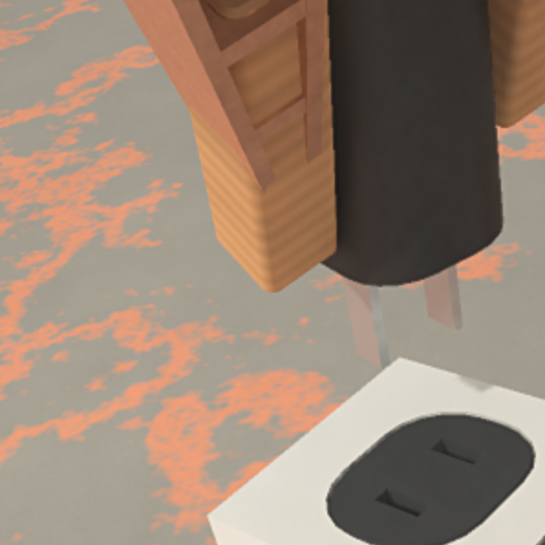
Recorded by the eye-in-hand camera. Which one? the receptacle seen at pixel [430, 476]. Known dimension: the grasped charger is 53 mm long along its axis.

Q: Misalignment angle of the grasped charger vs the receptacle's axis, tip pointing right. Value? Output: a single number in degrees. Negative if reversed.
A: -0.6

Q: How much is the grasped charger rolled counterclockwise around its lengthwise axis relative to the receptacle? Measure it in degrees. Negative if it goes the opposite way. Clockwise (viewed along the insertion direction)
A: -15.6

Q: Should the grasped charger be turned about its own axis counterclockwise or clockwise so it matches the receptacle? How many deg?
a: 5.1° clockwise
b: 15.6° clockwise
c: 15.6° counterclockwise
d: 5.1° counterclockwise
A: c

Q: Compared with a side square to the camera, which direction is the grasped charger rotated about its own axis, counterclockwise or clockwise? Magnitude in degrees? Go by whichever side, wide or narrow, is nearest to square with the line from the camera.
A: Counterclockwise, 31.7°

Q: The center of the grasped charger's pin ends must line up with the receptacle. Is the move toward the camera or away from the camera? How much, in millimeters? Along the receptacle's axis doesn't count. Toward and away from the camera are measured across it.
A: Toward, 16.1 mm
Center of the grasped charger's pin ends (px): (410, 342)
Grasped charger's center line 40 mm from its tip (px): (365, 40)
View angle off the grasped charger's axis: 59.0°
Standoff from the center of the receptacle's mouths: 11.7 mm
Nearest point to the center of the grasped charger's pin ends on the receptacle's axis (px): (419, 406)
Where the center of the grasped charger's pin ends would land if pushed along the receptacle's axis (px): (421, 410)
